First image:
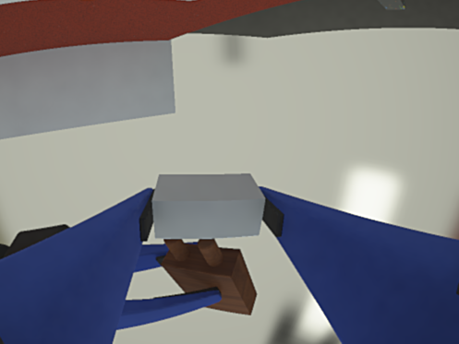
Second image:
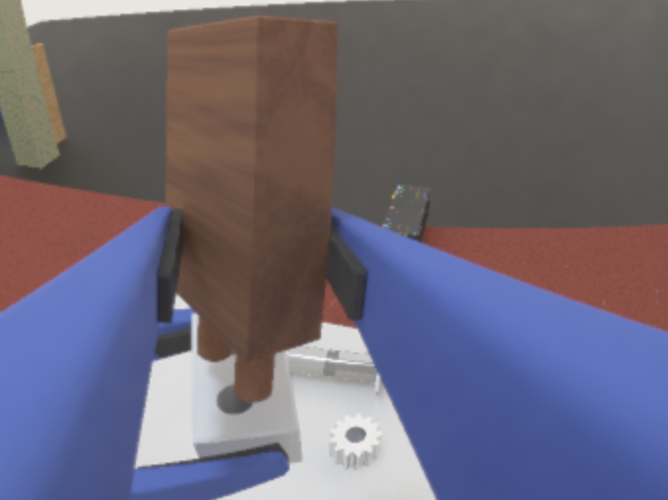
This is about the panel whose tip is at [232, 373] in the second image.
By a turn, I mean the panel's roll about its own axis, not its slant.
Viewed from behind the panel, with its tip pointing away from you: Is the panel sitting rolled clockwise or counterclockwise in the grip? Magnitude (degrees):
counterclockwise, 26°

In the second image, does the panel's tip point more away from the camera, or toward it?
away
